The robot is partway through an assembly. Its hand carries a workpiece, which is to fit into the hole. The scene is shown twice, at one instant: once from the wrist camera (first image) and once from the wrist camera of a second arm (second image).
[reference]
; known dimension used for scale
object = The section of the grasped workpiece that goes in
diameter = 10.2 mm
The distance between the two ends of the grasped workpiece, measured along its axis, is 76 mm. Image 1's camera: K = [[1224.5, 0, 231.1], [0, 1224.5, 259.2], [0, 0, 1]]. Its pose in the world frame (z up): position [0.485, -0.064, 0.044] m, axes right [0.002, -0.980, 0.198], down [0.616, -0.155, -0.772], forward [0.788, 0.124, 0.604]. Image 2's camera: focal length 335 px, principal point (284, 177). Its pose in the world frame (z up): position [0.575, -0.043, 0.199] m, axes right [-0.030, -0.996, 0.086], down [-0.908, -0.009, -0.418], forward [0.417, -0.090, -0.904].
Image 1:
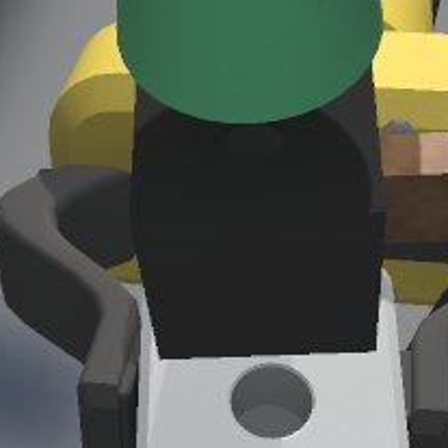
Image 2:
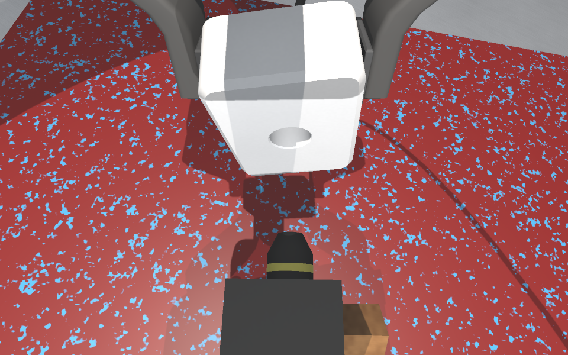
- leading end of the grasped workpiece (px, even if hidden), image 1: (267, 299)
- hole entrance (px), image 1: (271, 400)
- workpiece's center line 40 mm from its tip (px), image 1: (250, 47)
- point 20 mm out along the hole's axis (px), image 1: (277, 315)
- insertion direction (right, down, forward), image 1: [-0.01, 0.58, 0.81]
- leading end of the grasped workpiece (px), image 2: (290, 234)
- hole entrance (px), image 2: (290, 138)
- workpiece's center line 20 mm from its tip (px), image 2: (289, 329)
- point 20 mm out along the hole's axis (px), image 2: (294, 214)
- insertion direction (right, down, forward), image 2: [-0.04, -0.92, 0.38]
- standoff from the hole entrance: 24.4 mm
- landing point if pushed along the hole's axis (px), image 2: (285, 140)
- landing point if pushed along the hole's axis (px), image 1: (262, 405)
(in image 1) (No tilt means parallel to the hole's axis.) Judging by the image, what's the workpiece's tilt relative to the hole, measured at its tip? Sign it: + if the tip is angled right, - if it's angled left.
4°
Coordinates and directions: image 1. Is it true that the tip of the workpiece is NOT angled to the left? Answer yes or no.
yes
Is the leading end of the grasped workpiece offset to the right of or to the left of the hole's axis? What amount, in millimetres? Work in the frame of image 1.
left, 1.2 mm
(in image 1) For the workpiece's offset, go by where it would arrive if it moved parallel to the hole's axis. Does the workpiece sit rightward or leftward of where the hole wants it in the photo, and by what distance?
Leftward, 1.2 mm
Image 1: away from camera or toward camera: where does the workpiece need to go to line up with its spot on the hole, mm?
away from camera, 0.8 mm
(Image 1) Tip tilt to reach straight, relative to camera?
2° toward the camera.
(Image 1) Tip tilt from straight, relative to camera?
2° away from the camera.
